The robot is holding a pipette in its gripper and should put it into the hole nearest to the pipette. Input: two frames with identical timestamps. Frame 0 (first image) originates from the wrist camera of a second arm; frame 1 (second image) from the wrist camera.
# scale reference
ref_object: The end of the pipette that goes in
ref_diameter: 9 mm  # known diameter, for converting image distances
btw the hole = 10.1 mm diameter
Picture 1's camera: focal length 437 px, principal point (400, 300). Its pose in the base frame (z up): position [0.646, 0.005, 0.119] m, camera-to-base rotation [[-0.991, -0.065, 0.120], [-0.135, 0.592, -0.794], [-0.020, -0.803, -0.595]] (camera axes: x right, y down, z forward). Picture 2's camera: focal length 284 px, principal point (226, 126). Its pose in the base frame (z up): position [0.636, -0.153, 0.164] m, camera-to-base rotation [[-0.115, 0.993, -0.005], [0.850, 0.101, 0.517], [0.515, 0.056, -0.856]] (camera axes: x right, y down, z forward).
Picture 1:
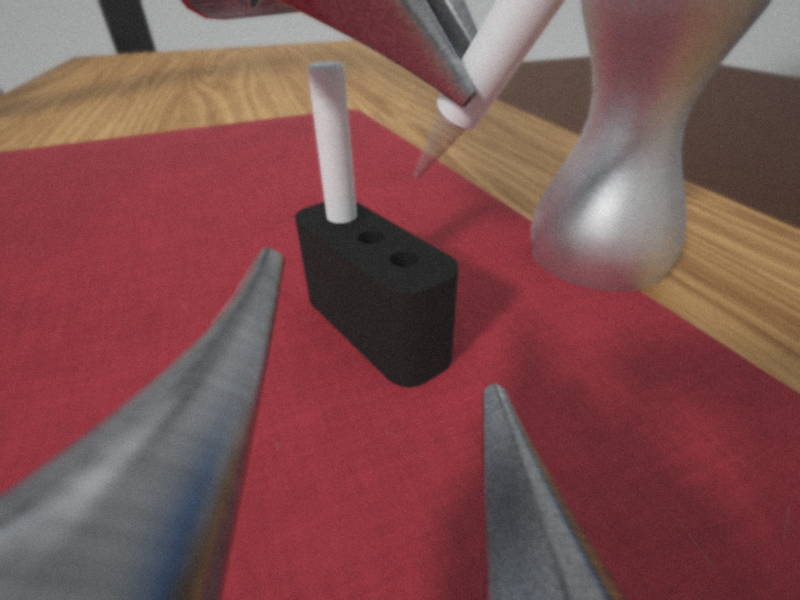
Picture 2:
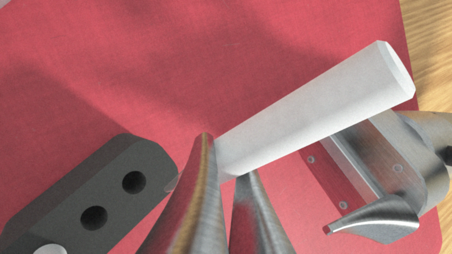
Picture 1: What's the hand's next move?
Tilt the pipette's tail end 27.7 degrees left and 17.6 degrees away from the camera, pivoting on its tip. Shift the pipette 0.0039 m left and 0.0035 m away from the camera. Then guide it straight in.
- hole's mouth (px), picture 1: (404, 258)
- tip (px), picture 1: (416, 176)
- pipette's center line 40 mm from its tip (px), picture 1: (500, 47)
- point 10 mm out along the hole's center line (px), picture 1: (403, 232)
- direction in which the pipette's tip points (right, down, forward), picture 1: [-0.44, 0.52, 0.73]
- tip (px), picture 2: (166, 189)
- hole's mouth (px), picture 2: (134, 182)
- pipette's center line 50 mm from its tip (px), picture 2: (282, 127)
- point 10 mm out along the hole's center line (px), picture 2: (140, 188)
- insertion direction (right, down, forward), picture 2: [-0.51, -0.06, 0.86]
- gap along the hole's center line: 0.0302 m
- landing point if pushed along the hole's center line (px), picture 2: (142, 172)
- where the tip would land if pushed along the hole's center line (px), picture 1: (416, 264)
